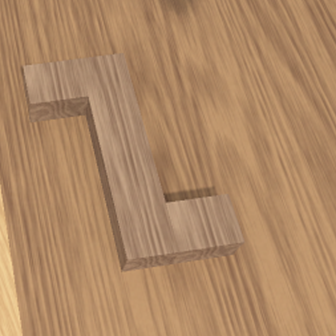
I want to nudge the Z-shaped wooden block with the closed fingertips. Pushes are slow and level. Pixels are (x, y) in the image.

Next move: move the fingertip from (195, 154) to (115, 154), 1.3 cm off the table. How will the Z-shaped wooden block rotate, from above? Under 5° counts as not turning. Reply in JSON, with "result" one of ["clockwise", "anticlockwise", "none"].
{"result": "none"}

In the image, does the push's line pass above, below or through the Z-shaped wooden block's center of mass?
Through it

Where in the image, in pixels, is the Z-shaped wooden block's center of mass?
(122, 155)

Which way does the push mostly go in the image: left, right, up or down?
left
